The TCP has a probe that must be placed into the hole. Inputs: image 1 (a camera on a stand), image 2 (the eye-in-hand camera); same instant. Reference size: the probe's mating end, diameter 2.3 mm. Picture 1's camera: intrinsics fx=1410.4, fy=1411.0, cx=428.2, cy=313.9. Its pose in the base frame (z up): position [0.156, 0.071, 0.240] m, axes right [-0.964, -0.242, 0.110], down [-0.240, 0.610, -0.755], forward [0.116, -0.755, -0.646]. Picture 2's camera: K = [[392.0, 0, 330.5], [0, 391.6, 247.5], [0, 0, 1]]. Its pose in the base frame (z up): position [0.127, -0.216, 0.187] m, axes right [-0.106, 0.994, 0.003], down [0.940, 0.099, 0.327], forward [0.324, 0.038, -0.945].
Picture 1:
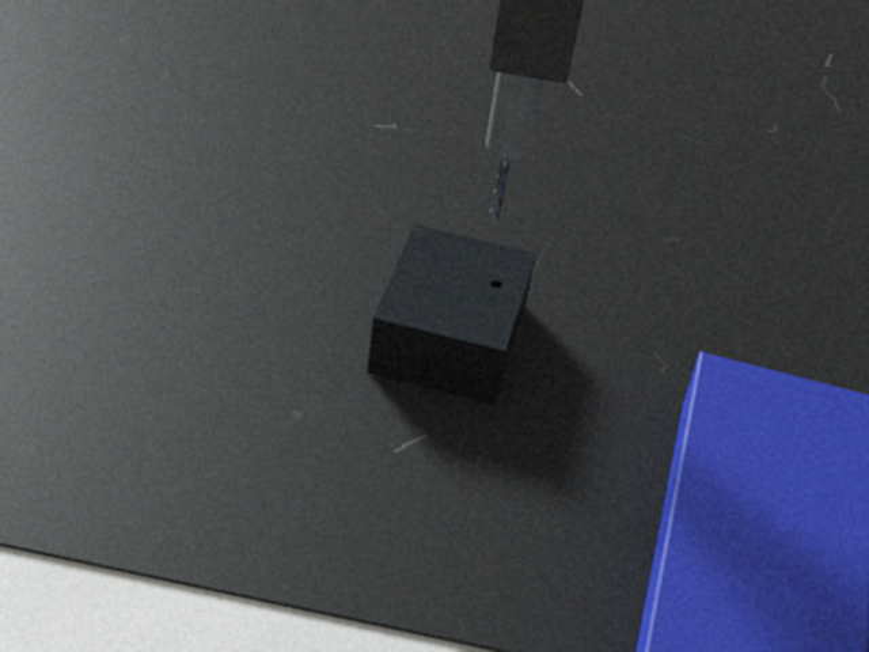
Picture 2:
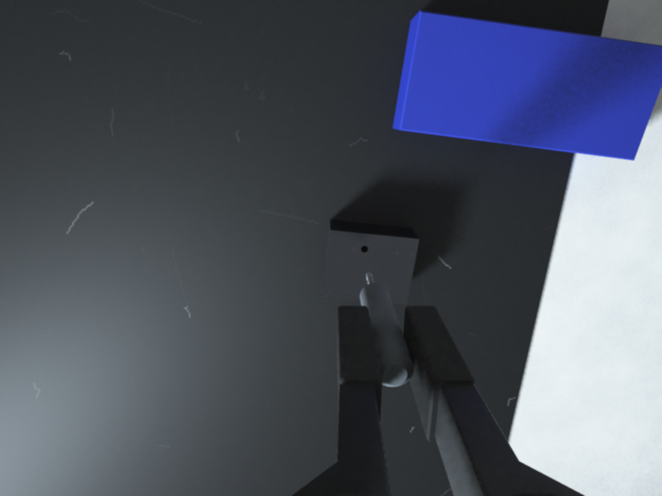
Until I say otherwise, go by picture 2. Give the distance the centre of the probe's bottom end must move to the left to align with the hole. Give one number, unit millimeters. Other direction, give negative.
-0.8

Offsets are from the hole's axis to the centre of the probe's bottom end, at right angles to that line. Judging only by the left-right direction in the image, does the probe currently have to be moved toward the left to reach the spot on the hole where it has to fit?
No

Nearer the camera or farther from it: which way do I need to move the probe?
Nearer the camera.

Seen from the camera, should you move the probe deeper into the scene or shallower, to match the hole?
Shallower
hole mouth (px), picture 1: (496, 284)
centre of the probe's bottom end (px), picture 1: (493, 223)
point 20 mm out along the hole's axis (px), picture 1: (508, 218)
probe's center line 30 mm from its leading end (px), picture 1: (513, 114)
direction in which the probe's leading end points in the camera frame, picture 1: [-0.11, 0.75, 0.65]
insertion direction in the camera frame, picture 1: [-0.11, 0.76, 0.65]
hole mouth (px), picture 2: (364, 249)
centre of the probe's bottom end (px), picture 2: (368, 271)
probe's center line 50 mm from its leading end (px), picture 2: (386, 341)
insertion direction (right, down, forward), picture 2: [0.00, -0.33, 0.95]
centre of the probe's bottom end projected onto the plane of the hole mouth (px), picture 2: (364, 255)
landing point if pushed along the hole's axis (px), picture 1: (483, 281)
